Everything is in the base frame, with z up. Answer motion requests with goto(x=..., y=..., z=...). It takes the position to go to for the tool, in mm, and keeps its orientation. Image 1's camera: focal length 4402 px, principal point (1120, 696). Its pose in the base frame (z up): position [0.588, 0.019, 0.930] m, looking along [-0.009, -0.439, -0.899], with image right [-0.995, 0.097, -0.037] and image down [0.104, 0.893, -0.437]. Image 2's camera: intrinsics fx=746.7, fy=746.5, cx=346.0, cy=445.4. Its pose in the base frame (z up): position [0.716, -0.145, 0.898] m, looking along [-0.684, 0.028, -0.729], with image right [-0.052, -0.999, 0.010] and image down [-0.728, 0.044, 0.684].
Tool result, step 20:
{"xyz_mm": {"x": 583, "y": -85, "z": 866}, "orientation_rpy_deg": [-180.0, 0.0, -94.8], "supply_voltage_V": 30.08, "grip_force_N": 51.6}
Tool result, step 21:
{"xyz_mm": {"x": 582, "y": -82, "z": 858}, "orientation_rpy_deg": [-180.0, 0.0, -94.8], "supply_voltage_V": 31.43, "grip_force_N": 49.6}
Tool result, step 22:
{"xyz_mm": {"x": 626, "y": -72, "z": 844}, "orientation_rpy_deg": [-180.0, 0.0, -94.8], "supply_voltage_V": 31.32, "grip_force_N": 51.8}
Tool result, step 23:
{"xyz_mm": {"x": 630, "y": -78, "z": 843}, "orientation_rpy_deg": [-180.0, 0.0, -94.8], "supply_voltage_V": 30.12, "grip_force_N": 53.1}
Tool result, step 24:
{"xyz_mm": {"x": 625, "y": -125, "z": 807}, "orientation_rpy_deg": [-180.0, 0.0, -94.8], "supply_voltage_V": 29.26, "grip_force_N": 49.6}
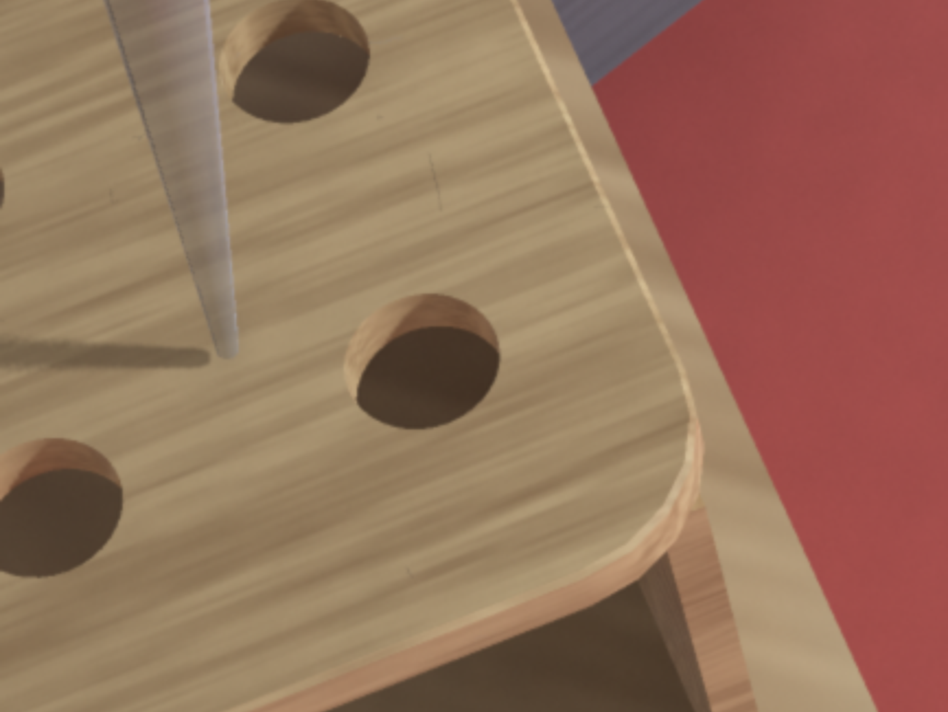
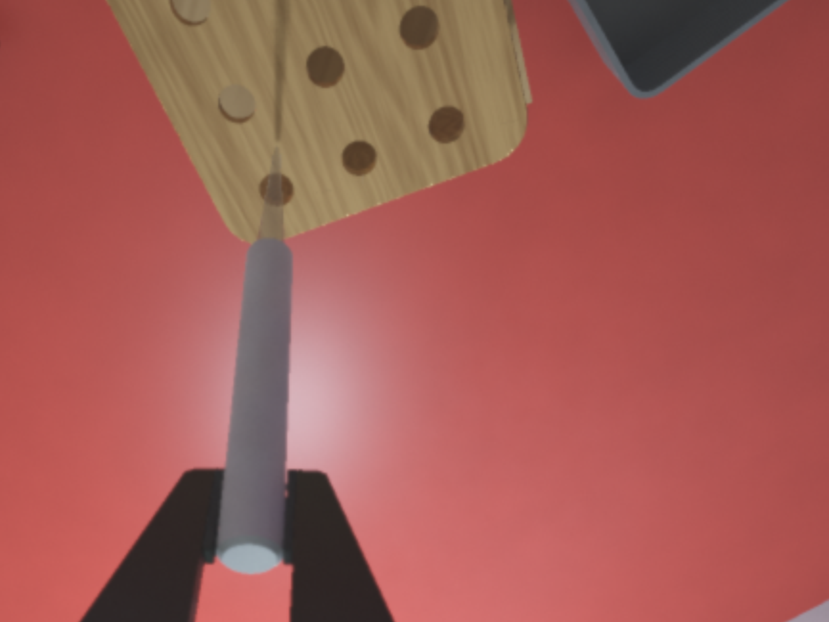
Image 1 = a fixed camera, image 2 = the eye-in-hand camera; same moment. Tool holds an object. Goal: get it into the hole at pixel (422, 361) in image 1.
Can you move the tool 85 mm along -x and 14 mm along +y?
goto(x=540, y=-111, z=807)
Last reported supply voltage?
29.26 V
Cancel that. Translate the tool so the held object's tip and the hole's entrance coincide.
goto(x=613, y=-123, z=806)
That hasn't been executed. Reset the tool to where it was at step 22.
goto(x=626, y=-72, z=844)
